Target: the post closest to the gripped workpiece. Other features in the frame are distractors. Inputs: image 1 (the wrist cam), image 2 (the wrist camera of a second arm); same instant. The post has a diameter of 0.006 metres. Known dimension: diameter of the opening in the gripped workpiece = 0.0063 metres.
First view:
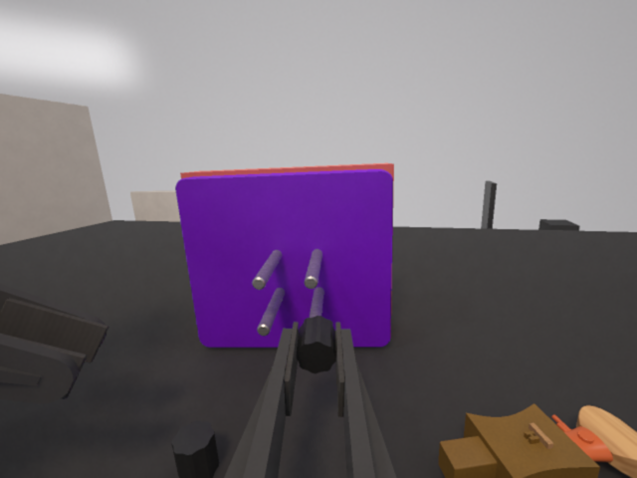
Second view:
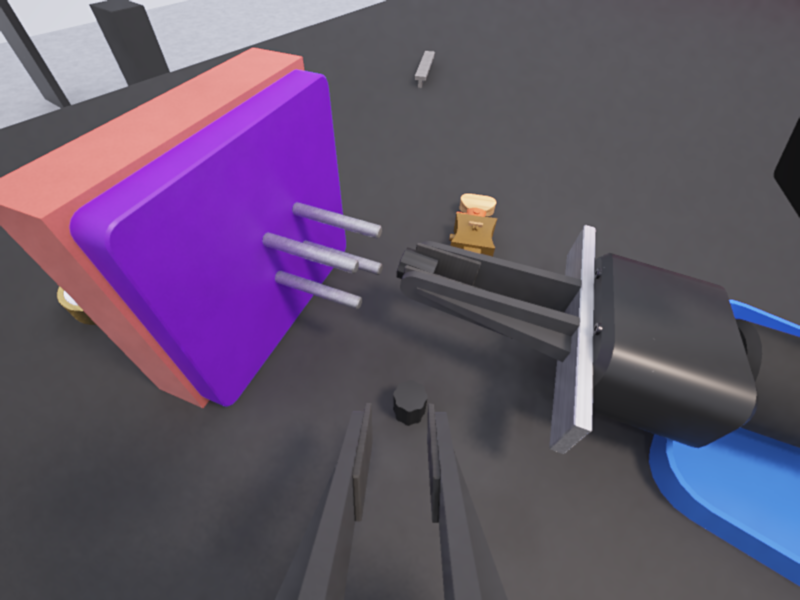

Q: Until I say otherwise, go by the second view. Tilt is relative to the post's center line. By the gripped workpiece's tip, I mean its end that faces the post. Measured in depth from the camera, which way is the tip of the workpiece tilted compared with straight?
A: Toward the camera
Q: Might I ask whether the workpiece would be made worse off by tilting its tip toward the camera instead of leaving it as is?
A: Yes
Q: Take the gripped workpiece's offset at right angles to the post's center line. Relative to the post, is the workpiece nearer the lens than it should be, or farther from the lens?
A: Nearer
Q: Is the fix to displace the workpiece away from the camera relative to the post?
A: Yes
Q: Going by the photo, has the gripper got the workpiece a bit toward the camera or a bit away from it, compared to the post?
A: A bit toward the camera, 3 mm.
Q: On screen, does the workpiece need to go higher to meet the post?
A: No
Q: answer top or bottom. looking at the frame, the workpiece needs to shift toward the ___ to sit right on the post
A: bottom
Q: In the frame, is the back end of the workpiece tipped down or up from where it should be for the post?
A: down
